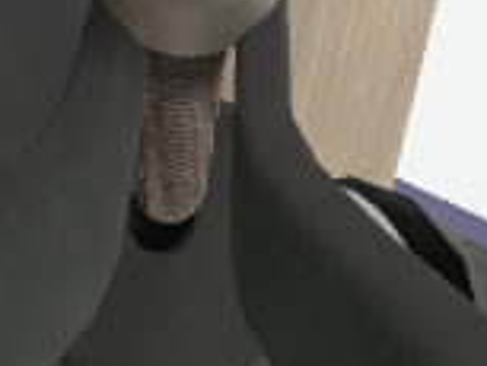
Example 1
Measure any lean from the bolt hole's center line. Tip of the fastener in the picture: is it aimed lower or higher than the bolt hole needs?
lower
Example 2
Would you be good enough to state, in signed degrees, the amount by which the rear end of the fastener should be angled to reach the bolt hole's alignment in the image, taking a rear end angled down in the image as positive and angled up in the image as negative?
+16°
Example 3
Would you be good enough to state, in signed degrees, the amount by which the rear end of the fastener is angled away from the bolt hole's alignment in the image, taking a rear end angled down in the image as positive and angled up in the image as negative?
-16°
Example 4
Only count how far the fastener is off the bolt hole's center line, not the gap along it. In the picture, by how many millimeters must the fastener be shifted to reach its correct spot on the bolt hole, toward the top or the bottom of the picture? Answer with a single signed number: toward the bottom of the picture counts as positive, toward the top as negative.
+1 mm
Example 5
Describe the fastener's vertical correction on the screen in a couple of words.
Move it down
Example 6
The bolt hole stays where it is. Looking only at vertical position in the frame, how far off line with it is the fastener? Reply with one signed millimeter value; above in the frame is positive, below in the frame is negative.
+1 mm
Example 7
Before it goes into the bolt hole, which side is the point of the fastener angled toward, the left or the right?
It's angled toward the left.
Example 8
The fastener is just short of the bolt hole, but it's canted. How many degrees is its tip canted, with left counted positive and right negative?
+3°
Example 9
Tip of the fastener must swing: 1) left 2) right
2
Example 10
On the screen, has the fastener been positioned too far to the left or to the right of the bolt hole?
It has been positioned too far to the right.
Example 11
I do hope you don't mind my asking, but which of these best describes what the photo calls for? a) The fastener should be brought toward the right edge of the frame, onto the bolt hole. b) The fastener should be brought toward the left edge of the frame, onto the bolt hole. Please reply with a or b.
b
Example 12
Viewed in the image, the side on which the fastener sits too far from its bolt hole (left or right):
Right
